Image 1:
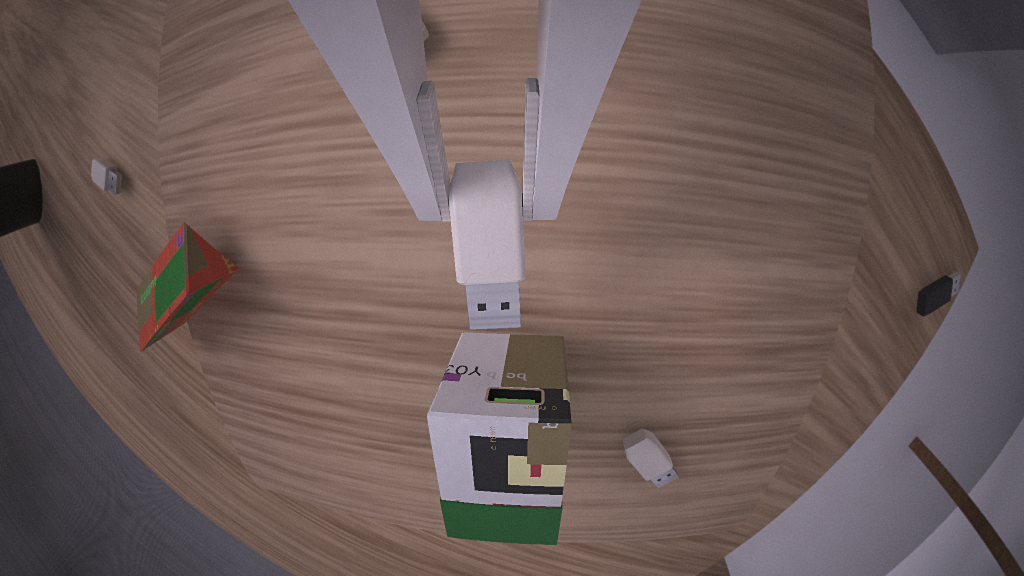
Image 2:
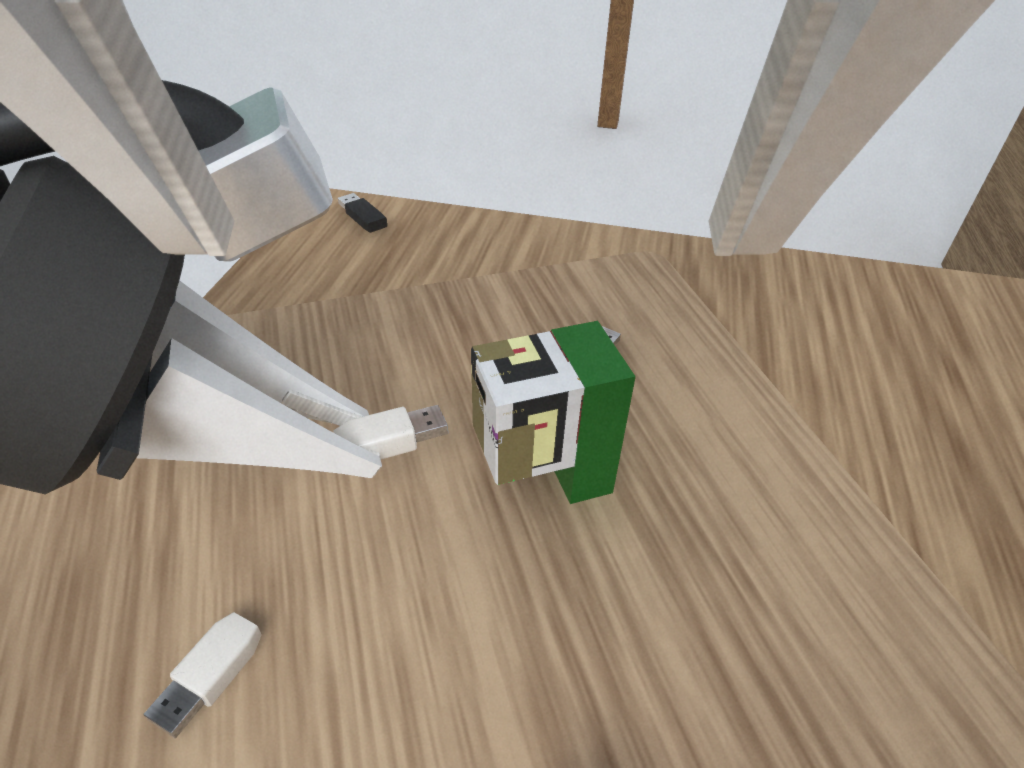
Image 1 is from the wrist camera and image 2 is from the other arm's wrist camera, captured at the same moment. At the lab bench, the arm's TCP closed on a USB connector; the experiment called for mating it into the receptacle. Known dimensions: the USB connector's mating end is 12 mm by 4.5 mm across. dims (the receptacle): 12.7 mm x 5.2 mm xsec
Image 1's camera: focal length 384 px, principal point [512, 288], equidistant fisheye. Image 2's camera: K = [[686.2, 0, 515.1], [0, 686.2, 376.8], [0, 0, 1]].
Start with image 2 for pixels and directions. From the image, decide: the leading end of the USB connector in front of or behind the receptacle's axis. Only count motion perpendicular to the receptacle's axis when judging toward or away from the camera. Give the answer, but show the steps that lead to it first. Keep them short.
Image 2: leading end at [443, 419], receptacle at [480, 387]
Image 1: leading end at [495, 325], receptacle at [514, 395]
Let g be the gap along the axis, d the offset away from image 2's camera, and s the offset downward in image 2
s ≈ 8.3 mm
In image 2 it looks 15.3 mm out along the axis: 0.98 g + 0.2 d = 15.3
In image 1 it looks -4.6 mm across the axis (right is positive): 0.75 d - 0.66 s = -4.6
Solving: g = 15.4 mm, d = 1.2 mm
Final answer: Behind
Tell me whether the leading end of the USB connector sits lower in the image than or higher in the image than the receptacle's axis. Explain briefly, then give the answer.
Leading end at [443, 419], receptacle at [480, 387]
Gap along the axis ≈ 15.4 mm
Pushed straight in, it lands at [484, 410]
Its miss has a component of 22.8 px toward the bottom of the picture
Scale that way ≈ 2.75 px/mm
Offset = 22.8 / 2.75 = 8.3 mm
Final answer: Lower
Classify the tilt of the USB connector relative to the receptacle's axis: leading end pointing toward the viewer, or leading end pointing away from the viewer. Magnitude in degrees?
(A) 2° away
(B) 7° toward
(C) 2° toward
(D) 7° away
A
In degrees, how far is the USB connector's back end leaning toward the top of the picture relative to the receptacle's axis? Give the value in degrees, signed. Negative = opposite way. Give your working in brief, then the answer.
Leading end at [443, 419]
30 mm back along its center line: [360, 441]
If it were straight, that would be at [359, 437]
The difference has a component of 3.9 px toward the bottom of the picture
At about 2.89 px/mm, that's 3.9 / 2.89 = 1.3 mm
Its back end leans asin(1.3 / 30) = 2° that way, so its leading end points toward the top of the picture
Final answer: -2
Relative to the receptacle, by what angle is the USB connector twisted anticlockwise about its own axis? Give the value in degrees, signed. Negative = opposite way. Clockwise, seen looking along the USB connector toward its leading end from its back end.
4
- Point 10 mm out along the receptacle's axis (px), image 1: [515, 360]
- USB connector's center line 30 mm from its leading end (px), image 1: [486, 197]
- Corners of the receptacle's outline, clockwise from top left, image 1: [489, 388], [541, 390], [541, 403], [487, 400]
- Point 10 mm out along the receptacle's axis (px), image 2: [453, 393]
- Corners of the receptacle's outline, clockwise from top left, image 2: [475, 371], [485, 394], [485, 404], [475, 381]
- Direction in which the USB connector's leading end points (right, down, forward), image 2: [0.93, -0.24, 0.28]
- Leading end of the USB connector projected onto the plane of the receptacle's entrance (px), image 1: [496, 379]
